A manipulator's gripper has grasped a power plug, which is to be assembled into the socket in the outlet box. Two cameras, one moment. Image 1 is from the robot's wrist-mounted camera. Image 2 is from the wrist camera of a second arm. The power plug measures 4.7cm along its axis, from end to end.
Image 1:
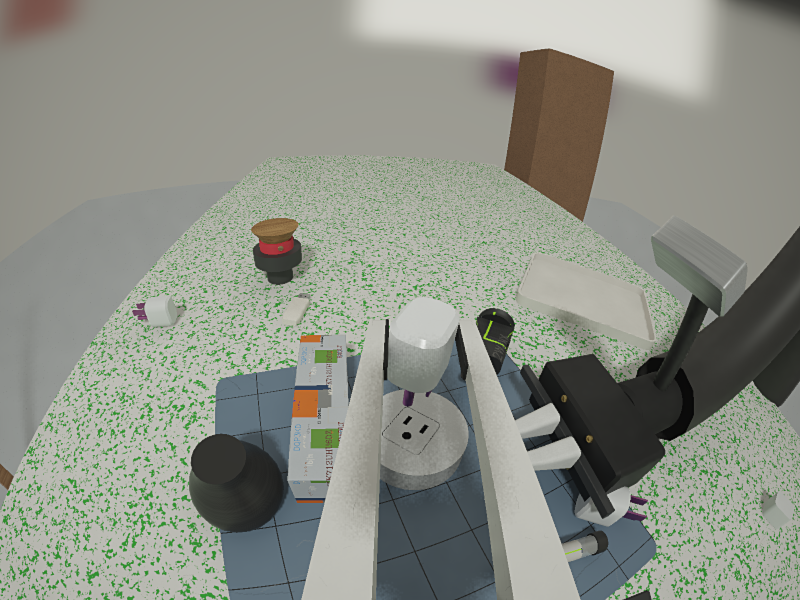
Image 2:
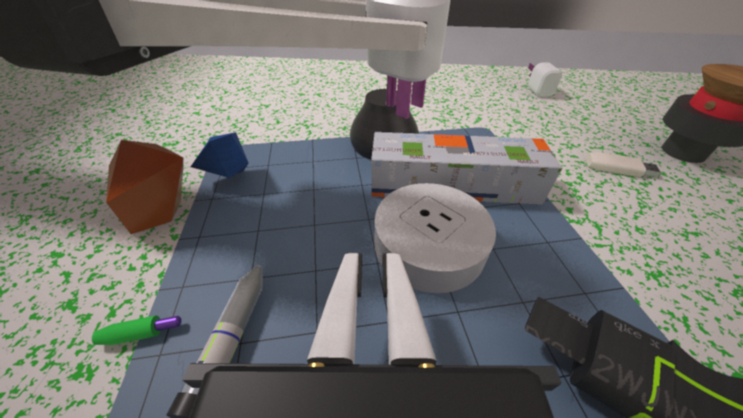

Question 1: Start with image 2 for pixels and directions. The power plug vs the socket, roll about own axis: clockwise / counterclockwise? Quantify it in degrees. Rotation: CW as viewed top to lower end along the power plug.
Counterclockwise, 7.1°
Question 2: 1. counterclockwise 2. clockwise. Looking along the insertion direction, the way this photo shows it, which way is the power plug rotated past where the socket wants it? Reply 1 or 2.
1
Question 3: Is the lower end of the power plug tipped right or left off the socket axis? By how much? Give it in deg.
Right, 0.8°
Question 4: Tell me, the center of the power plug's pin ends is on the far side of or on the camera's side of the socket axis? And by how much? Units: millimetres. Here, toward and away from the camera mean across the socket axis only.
Far side, 6.3 mm
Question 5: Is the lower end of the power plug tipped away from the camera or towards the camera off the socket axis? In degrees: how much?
Away, 1.5°
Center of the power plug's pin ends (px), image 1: (412, 395)
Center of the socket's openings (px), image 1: (411, 429)
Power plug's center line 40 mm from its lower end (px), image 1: (424, 330)
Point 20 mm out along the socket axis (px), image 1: (414, 411)
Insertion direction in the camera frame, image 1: [-0.07, 0.83, 0.55]
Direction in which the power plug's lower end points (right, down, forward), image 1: [-0.09, 0.82, 0.56]
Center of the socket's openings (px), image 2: (432, 217)
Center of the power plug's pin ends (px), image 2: (400, 108)
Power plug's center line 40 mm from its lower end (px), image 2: (406, 12)
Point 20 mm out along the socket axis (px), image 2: (437, 193)
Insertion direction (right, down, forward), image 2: [-0.01, 0.72, 0.70]
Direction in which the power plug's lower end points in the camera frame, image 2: [0.01, 0.70, 0.71]
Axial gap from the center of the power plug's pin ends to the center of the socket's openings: 64.7 mm
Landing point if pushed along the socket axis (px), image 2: (393, 205)
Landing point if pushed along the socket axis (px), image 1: (402, 461)
